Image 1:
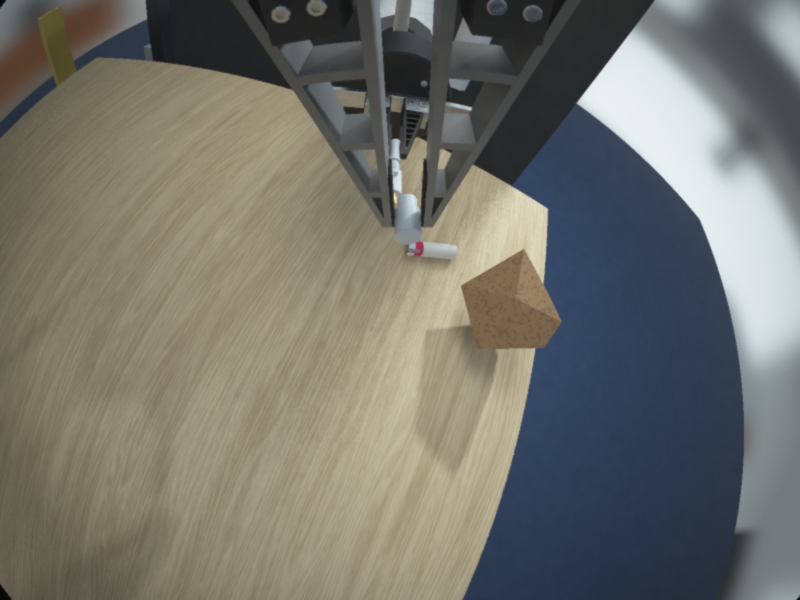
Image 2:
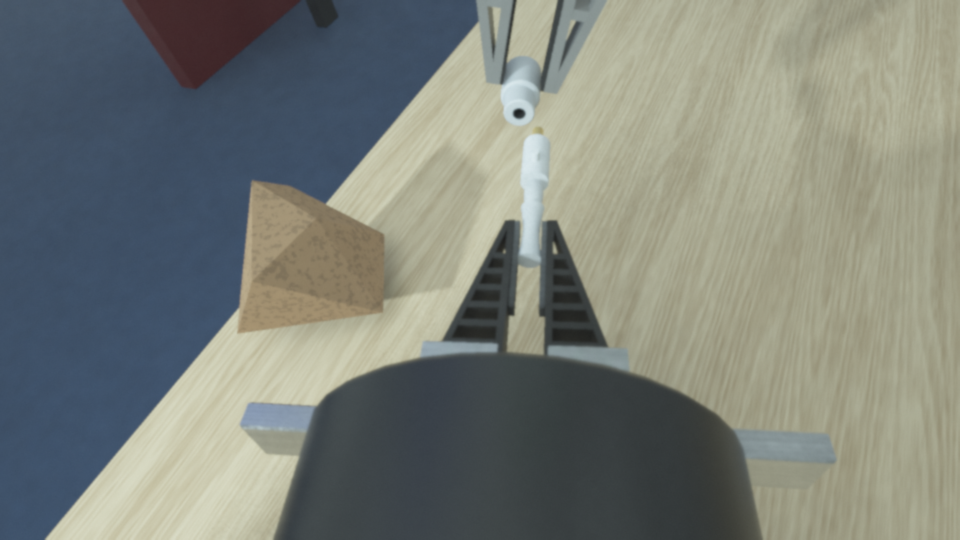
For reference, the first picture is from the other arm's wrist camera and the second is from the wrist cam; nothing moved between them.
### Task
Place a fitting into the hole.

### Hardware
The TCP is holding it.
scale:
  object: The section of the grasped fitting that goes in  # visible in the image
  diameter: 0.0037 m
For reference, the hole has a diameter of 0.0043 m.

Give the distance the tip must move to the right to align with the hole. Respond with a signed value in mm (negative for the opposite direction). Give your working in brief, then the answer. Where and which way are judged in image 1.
Tip at (393, 204), hole at (407, 199)
Gap along the axis ≈ 1.1 mm
Pushed straight in, it lands at (393, 206)
Its miss has a component of 13.7 px to the left
Scale that way ≈ 1.93 px/mm
Offset = 13.7 / 1.93 = 7.1 mm
Answer: 7.1

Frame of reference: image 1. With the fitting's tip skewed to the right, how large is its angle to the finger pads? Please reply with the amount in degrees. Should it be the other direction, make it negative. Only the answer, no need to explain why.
-1

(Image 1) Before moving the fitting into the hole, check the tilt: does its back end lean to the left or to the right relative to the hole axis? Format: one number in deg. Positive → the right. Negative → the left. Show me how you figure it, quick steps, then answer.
Tip at (393, 204)
50 mm back along its center line: (395, 147)
If it were straight, that would be at (394, 147)
The difference has a component of 1.0 px to the right
At about 1.59 px/mm, that's 1.0 / 1.59 = 0.6 mm
Its back end leans asin(0.6 / 50) = 1° that way, so its tip points to the left
Answer: 1

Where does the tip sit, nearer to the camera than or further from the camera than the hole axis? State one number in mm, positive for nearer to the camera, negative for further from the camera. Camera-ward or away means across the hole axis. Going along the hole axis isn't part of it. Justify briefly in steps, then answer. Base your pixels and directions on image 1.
Image 1: tip at (393, 204), hole at (407, 199)
Image 2: tip at (538, 130), hole at (519, 113)
Let g be the gap along the axis, d the offset away from image 1's camera, and s the offset to the right in image 1
s ≈ -7.1 mm
In image 1 it looks -2.4 mm out along the axis: 0.73 g - 0.68 d - 0.02 s = -2.4
In image 2 it looks 5.0 mm out along the axis: 0.59 g + 0.81 d - 0.06 s = 5.0
Solving: g = 1.1 mm, d = 4.9 mm
Answer: -4.9
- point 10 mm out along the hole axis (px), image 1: (406, 186)
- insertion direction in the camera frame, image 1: [0.01, 0.91, -0.42]
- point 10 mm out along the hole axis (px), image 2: (517, 133)
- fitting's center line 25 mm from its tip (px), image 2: (534, 183)
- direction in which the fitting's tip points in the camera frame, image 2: [0.11, -0.78, 0.61]
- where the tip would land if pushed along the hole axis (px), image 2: (538, 128)

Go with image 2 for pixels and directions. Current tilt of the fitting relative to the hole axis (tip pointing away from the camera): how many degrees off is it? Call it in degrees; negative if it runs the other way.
0
